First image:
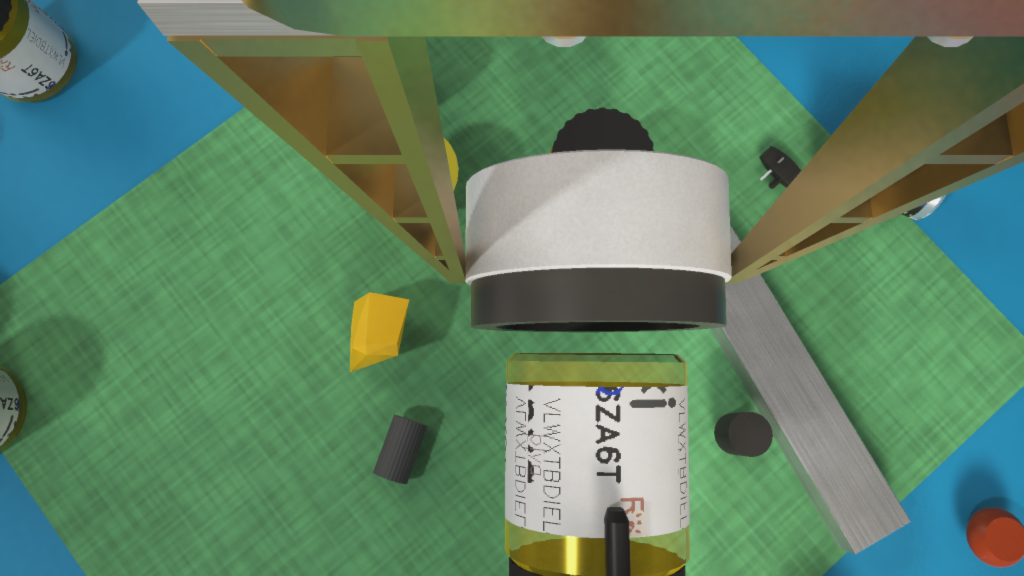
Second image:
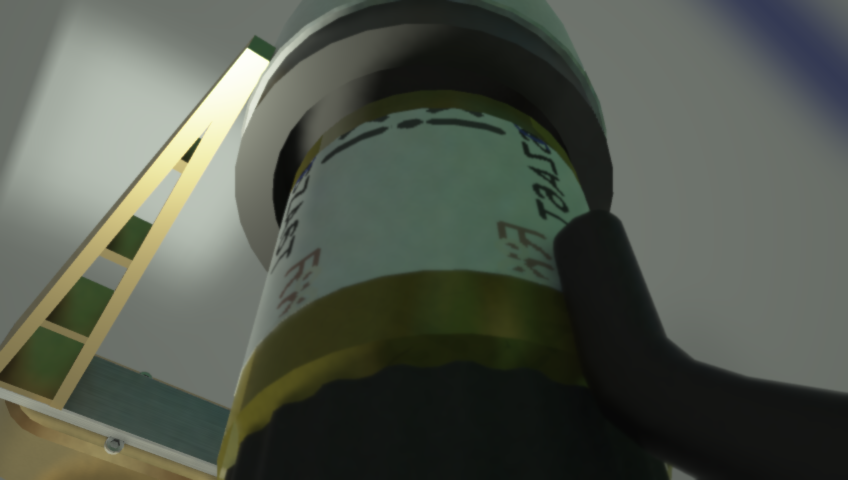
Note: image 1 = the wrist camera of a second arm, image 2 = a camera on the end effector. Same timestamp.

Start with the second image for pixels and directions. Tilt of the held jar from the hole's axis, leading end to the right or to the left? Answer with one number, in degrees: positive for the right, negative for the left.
0
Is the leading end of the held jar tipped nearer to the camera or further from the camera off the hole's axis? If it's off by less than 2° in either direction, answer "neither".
neither
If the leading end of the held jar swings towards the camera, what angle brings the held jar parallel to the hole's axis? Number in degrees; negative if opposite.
0
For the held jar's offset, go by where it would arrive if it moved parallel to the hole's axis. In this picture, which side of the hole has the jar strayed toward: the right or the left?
It has strayed toward the right.
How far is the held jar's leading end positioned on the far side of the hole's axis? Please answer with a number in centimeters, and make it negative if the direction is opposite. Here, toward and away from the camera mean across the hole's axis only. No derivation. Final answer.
-0.28
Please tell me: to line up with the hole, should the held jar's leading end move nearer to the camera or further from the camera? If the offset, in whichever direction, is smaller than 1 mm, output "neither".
further
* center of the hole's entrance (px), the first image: (596, 327)
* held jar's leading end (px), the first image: (595, 354)
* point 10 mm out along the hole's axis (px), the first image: (596, 366)
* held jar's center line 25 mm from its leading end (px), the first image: (595, 452)
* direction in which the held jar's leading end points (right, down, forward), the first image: [0.01, -0.99, 0.10]
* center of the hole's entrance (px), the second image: (424, 208)
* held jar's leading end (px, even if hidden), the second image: (435, 217)
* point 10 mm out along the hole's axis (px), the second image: (424, 243)
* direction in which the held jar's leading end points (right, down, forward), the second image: [-0.02, -0.59, 0.80]
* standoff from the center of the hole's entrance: 0.68 cm
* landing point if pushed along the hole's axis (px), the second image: (435, 194)
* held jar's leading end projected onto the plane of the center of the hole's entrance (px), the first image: (595, 327)
